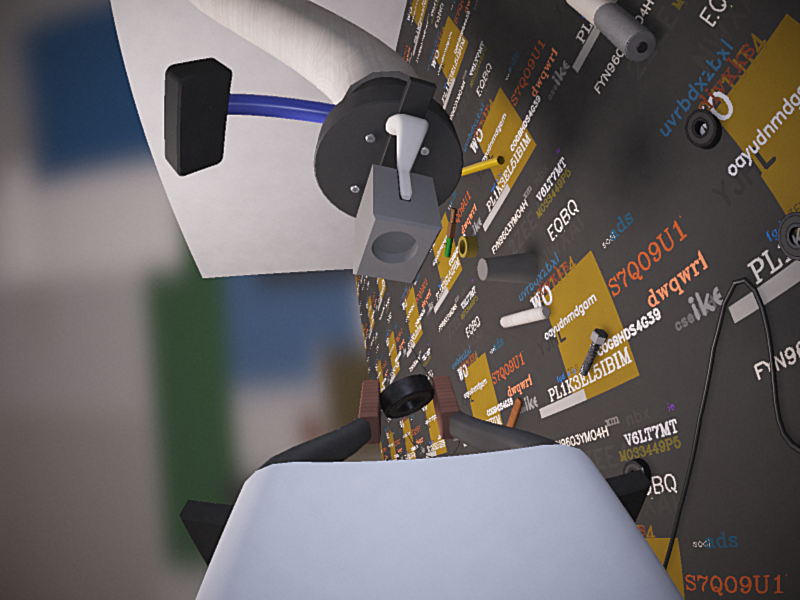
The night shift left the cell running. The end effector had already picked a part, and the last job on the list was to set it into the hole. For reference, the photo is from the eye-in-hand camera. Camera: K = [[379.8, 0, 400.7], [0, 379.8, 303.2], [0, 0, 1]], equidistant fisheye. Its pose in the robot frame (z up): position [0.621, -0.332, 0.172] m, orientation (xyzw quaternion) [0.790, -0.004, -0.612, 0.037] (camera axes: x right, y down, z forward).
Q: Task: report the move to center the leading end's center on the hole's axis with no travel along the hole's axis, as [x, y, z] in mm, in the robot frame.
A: [3.4, 2.8, 0.8]

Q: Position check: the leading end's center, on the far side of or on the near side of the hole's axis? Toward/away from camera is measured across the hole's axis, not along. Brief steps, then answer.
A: Leading end at (403, 390), hole at (394, 248)
Gap along the axis ≈ 61.4 mm
Pushed straight in, it lands at (394, 255)
Its miss has a component of 7.3 px to the far side
Scale that way ≈ 1.63 px/mm
Offset = 7.3 / 1.63 = 4.5 mm
Answer: far side

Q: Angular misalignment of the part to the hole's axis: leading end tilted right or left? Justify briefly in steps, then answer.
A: Leading end at (403, 390)
10 mm back along its center line: (415, 415)
If it were straight, that would be at (405, 418)
The difference has a component of 10.8 px right
At about 3.08 px/mm, that's 10.8 / 3.08 = 3.5 mm
Its rear end leans asin(3.5 / 10) = 20° that way, so its leading end points left
Answer: left

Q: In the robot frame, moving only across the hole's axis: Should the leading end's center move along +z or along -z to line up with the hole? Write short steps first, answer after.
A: Move right ≈ 0.1 mm, along [0.24, 0.01, -0.97]
Move to the far side ≈ -4.5 mm, along [-0.75, -0.63, -0.19]
z: 0.1 × -0.97 + -4.5 × -0.19 = 0.8 mm
Answer: +z
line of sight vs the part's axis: 67 degrees
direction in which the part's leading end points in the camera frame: [-0.40, -0.72, 0.56]
